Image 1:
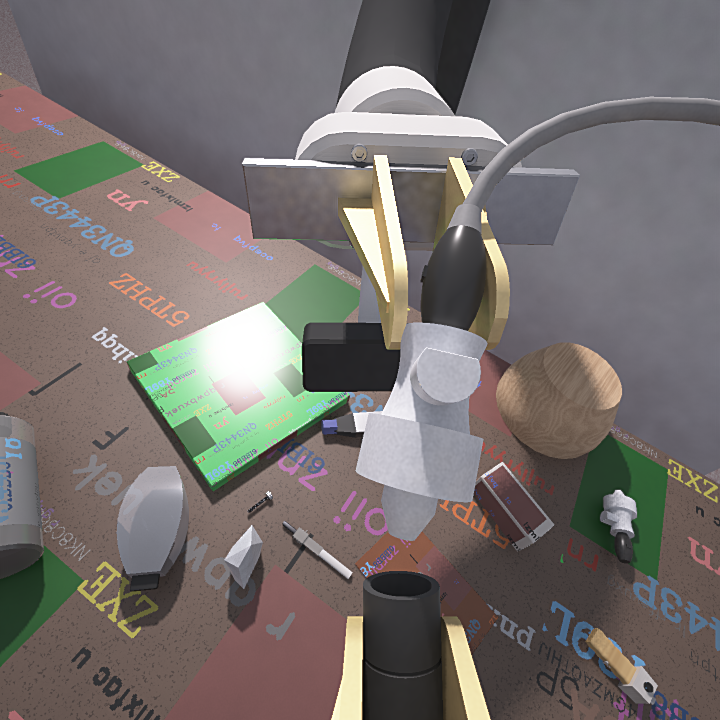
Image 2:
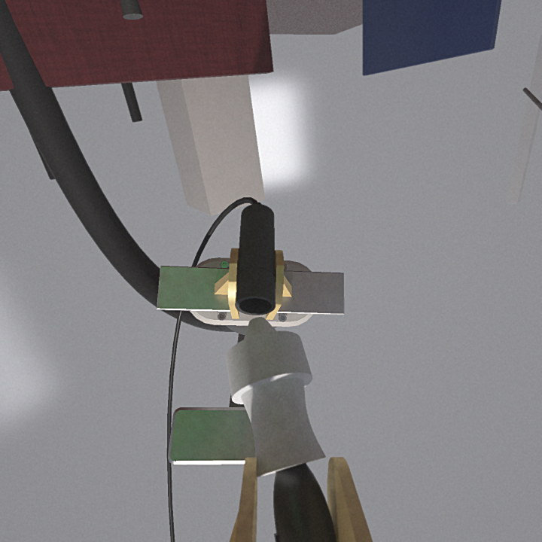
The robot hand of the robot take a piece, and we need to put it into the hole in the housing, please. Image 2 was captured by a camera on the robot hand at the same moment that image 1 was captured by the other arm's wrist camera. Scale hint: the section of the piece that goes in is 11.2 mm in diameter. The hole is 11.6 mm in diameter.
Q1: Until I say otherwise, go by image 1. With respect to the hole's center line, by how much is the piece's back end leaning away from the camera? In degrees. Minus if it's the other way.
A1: 2
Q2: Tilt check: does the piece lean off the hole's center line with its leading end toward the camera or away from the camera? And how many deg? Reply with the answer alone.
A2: toward, 2°
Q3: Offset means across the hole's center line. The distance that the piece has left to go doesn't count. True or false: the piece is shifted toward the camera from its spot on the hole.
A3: False
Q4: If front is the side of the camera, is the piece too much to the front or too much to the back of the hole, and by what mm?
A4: Too much to the back, 4 mm.
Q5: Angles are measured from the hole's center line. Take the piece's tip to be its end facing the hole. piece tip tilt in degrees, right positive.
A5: -13
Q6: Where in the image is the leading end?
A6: (401, 535)
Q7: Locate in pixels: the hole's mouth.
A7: (401, 584)
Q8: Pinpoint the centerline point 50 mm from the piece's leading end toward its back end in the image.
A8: (449, 302)
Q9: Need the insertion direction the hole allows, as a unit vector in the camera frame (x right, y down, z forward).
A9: [0.00, 0.99, -0.16]
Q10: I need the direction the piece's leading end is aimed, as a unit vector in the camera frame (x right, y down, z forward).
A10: [-0.23, 0.96, -0.16]
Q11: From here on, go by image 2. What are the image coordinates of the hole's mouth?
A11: (255, 306)
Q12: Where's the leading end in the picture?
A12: (257, 320)
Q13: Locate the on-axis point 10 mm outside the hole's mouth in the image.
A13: (254, 332)
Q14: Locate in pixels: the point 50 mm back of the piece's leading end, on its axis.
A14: (299, 505)
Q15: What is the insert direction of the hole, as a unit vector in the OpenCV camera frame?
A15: [-0.01, -0.82, 0.57]
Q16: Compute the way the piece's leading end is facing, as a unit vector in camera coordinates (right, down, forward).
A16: [-0.24, -0.80, 0.55]
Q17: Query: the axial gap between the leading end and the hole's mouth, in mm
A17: 8 mm
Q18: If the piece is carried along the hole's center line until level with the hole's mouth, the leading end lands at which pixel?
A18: (257, 300)
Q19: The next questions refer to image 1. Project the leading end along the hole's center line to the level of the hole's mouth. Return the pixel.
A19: (402, 576)
